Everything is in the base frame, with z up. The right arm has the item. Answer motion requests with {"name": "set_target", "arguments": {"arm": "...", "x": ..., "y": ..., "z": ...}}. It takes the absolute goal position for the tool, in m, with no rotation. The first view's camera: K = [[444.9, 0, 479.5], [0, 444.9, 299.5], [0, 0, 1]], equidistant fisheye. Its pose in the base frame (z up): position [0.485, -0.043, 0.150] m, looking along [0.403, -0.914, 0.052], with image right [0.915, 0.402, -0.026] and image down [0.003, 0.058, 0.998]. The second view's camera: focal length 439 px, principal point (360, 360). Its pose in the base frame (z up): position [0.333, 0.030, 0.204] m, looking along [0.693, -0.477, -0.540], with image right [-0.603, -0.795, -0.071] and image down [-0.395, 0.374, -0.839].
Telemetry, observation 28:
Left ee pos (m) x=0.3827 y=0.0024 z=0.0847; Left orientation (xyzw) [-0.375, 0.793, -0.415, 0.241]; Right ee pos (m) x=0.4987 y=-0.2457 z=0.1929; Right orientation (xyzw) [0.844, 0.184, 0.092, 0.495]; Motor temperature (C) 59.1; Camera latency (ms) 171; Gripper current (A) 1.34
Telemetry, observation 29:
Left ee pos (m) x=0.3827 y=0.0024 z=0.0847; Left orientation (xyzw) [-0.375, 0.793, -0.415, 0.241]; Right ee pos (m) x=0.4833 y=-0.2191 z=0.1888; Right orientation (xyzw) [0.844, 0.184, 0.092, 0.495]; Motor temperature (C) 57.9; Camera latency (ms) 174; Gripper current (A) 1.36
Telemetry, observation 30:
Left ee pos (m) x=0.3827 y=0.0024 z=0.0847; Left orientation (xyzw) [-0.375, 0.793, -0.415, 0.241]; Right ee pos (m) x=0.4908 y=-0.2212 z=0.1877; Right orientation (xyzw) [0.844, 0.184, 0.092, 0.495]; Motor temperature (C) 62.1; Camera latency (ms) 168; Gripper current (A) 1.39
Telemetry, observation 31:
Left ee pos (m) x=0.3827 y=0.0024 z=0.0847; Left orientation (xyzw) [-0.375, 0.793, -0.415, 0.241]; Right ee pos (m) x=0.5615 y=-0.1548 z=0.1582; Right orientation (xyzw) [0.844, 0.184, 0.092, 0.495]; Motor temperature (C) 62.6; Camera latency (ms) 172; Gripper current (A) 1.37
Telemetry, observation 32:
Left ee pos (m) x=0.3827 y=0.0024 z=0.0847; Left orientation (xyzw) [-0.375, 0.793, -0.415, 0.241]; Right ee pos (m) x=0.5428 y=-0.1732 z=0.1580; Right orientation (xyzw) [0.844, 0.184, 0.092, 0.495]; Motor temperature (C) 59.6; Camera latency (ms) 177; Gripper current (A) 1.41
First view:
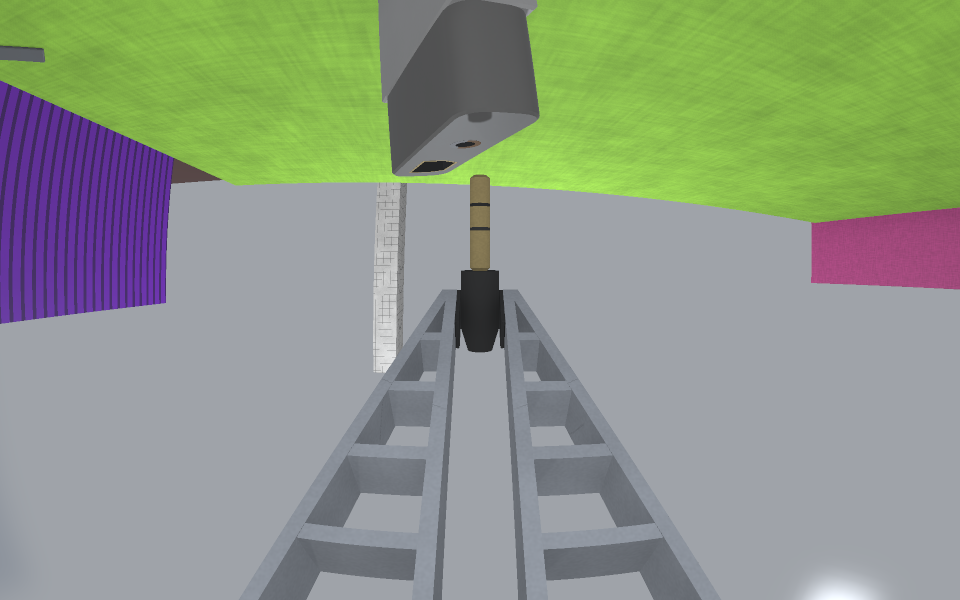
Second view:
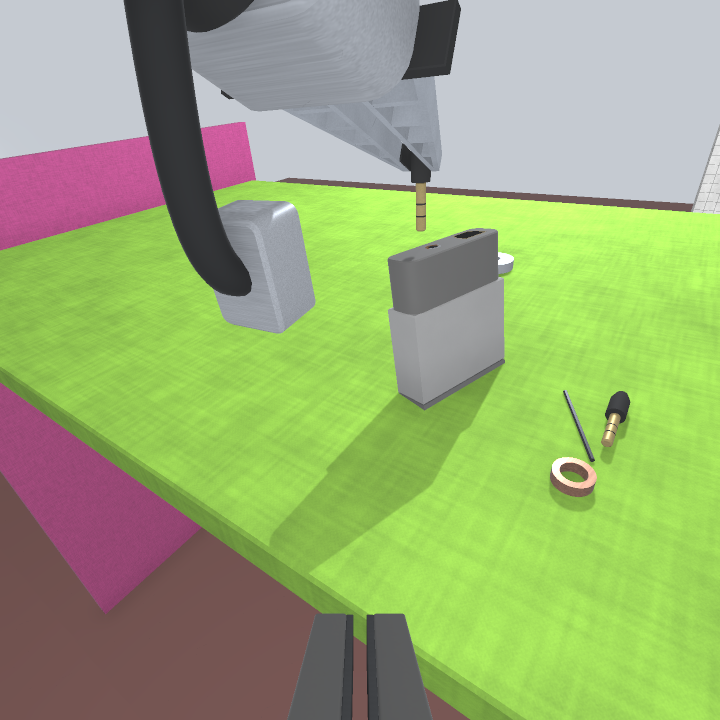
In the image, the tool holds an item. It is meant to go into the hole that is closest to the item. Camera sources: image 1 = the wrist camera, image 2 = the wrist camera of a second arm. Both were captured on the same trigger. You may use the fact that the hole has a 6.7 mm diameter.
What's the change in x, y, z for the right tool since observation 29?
x=0.0595 y=0.0459 z=-0.0308
